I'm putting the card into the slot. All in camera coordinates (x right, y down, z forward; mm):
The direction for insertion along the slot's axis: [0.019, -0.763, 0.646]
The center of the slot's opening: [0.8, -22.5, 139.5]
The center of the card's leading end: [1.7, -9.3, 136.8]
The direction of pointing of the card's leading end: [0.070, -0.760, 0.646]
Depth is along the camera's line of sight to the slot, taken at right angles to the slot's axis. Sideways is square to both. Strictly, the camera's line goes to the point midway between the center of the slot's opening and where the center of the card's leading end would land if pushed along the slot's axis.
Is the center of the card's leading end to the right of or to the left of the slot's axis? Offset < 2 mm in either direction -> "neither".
neither

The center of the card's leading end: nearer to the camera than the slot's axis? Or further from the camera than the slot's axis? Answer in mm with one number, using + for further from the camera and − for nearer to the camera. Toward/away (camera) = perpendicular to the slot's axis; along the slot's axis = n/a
6.4

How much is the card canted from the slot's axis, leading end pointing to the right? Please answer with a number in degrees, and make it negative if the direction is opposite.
3
